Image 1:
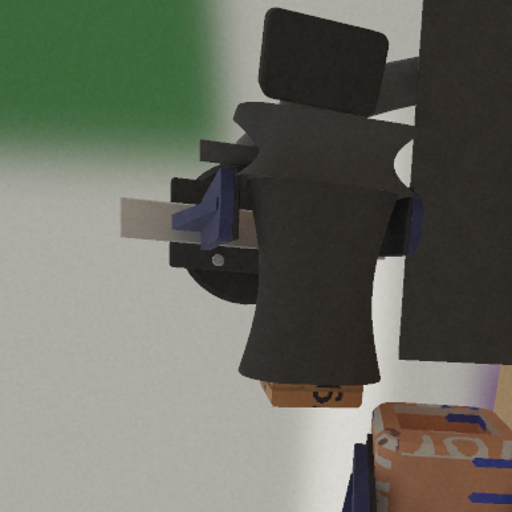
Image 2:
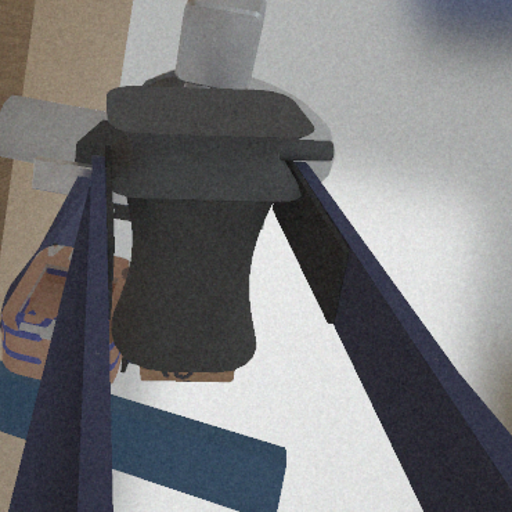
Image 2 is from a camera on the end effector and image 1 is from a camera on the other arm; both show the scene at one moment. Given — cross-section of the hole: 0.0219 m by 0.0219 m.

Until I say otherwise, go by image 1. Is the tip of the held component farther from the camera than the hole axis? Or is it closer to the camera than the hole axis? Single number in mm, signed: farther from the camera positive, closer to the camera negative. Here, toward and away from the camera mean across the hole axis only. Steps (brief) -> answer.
Image 1: tip at (308, 397), hole at (443, 418)
Image 2: tip at (180, 348), hole at (70, 294)
Let g be the gap along the axis, d the offset away from image 1's camera, and s the offset to the right in image 1
s ≈ -32.9 mm
In image 1 it looks 1.7 mm out along the axis: 0.97 g + 0.24 d + 0.03 s = 1.7
In image 2 it looks -12.3 mm out along the axis: 0.78 g - 0.59 d + 0.21 s = -12.3
Solving: g = 0.4 mm, d = 9.6 mm
Answer: 9.6
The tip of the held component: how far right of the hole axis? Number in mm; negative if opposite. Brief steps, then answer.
Tip at (308, 397), hole at (443, 418)
Gap along the axis ≈ 0.3 mm
Pushed straight in, it lands at (308, 398)
Its miss has a component of 136.0 px left
Scale that way ≈ 4.13 px/mm
Offset = 136.0 / 4.13 = 32.9 mm
Answer: -32.9
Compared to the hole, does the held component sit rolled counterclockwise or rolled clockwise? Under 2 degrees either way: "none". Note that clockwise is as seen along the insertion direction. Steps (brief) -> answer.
Across its tip, its midline runs from (267, 396) to (347, 398)
Matched to the hole, that would run from (267, 394) to (349, 400)
So it's rolled about 15° counterclockwise
Answer: Counterclockwise
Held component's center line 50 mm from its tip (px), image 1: (322, 191)
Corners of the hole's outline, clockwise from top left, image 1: (393, 404), (479, 410), (501, 435), (400, 428)
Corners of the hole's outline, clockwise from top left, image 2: (46, 263), (118, 278), (98, 329), (18, 311)
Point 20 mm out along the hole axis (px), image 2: (73, 232)
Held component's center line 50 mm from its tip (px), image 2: (199, 170)
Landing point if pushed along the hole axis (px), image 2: (180, 350)
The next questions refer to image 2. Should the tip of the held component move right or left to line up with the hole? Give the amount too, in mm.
Left, 29.8 mm
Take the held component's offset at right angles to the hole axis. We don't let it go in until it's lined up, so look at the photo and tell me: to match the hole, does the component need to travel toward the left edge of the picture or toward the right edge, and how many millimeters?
Toward the left edge, 29.8 mm
